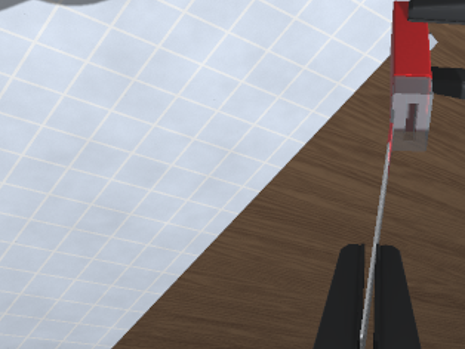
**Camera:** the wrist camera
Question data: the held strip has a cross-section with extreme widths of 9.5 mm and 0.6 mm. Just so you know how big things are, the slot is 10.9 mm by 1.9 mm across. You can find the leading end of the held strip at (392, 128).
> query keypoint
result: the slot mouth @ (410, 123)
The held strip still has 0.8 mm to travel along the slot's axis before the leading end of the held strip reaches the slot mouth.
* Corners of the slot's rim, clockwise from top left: (407, 104), (417, 104), (413, 141), (404, 141)
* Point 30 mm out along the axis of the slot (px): (414, 254)
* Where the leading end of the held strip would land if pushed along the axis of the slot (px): (392, 125)

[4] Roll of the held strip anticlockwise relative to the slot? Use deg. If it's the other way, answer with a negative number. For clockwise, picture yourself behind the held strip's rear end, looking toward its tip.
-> +1

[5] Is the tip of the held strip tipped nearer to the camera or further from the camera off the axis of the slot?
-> Further

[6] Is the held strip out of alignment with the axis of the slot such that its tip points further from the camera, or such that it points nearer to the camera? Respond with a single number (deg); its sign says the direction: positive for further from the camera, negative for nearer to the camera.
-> +7

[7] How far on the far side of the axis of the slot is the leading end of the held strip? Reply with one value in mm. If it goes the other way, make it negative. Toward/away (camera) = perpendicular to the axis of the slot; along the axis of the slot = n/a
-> 0

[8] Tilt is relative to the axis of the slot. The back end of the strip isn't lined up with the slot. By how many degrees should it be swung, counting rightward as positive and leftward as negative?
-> +5°

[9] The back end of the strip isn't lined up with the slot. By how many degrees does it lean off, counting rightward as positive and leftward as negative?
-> -5°
